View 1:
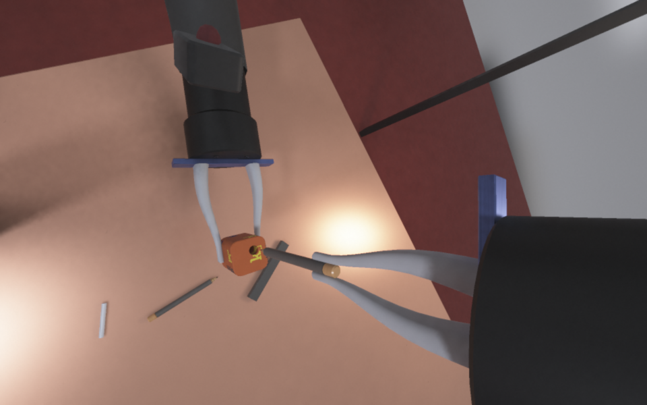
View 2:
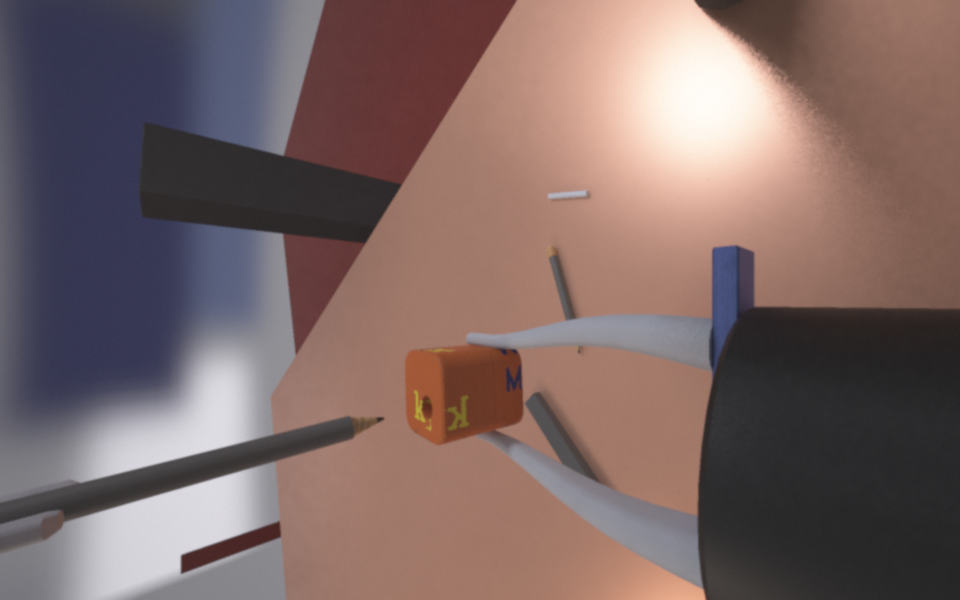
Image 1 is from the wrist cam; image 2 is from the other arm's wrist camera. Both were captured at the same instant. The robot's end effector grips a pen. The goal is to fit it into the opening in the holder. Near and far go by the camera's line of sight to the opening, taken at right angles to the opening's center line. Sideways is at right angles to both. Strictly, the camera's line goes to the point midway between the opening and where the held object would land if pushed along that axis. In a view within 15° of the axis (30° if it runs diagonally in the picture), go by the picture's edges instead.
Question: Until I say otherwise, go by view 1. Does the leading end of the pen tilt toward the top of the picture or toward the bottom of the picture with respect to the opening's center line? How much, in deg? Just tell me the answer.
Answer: 1° down
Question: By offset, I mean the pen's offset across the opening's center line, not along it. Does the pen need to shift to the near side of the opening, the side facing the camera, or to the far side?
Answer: far
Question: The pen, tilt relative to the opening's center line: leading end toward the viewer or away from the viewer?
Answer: Toward
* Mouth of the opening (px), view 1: (253, 250)
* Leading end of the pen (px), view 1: (260, 249)
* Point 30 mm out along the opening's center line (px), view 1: (265, 254)
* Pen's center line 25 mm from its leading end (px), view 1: (273, 253)
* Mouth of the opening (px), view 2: (426, 407)
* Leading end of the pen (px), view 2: (384, 418)
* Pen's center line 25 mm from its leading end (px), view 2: (316, 436)
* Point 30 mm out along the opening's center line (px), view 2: (357, 421)
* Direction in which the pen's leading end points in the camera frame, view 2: [0.82, -0.07, 0.57]
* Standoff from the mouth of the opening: 20.4 mm
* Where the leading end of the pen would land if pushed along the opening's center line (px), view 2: (430, 408)
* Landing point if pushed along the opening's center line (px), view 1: (253, 247)
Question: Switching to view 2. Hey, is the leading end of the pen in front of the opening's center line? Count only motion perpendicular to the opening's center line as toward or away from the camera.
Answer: Yes
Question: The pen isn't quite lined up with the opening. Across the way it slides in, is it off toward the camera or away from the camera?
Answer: toward
